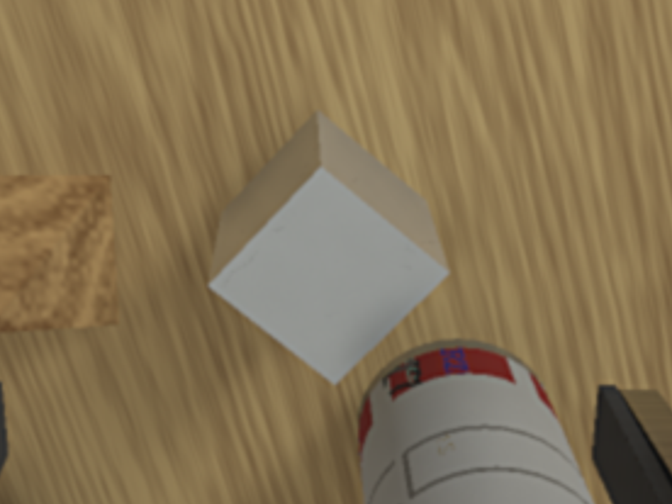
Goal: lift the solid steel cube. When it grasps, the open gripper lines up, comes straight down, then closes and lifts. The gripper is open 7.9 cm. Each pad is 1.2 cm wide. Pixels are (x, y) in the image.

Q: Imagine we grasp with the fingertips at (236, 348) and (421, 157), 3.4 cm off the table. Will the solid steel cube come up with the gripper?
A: Yes.
